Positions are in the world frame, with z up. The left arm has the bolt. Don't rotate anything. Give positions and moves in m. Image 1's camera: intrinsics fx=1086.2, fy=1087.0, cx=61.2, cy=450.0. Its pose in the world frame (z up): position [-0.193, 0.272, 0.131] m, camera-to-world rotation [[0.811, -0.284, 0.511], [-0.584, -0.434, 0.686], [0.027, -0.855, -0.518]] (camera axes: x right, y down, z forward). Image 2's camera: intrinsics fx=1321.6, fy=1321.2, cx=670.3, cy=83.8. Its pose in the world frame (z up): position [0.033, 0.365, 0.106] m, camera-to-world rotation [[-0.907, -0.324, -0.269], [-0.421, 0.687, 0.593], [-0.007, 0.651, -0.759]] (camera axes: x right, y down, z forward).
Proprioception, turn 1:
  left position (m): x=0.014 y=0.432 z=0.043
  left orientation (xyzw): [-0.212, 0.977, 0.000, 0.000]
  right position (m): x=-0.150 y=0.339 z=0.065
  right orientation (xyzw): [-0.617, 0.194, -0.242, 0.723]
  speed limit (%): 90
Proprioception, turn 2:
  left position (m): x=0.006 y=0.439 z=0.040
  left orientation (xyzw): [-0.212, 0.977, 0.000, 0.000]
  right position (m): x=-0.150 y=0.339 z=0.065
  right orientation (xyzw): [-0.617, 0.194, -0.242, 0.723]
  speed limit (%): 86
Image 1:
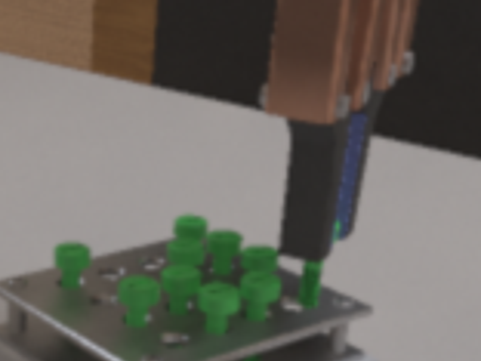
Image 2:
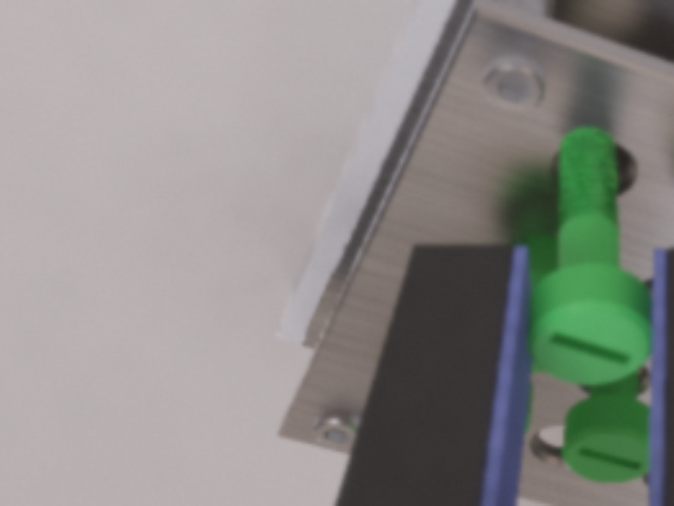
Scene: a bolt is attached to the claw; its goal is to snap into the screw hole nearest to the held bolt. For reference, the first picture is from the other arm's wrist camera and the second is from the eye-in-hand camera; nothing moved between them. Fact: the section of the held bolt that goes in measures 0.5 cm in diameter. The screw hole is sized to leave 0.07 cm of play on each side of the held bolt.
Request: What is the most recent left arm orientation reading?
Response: [-0.212, 0.977, 0.000, 0.000]

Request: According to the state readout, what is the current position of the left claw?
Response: x=0.006 y=0.439 z=0.040

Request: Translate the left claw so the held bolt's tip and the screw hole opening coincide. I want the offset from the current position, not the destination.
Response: x=-0.002 y=0.003 z=0.000

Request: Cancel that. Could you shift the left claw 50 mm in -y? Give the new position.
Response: x=0.006 y=0.389 z=0.040
